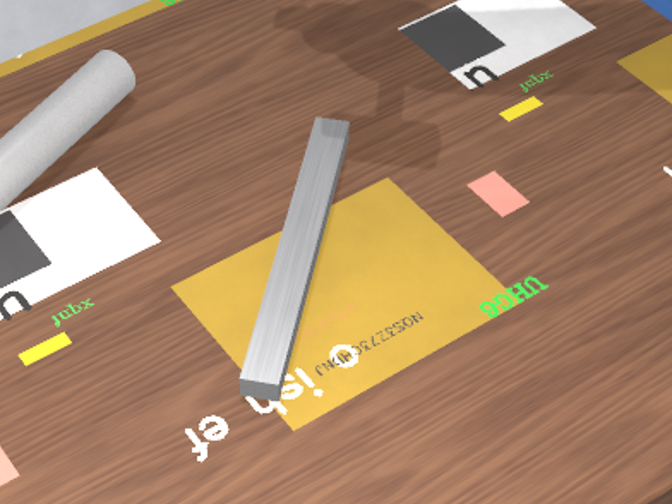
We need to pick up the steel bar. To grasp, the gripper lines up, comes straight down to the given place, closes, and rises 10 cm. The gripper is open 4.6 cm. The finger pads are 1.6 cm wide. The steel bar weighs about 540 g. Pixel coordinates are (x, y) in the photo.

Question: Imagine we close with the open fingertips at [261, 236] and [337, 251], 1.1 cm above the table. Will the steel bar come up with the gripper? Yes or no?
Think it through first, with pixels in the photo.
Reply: Way in: clear.
The fingers overlap it by 0.4 cm from their tips.
Width at the pads: 2.2 cm
Once gripped, the pads press on it head-on.
Weight: about 540 g
Center of mass: [298, 248], 0.0 cm horizontally from the middle of where it's gripped
The pads can hold that.
Answer: Yes
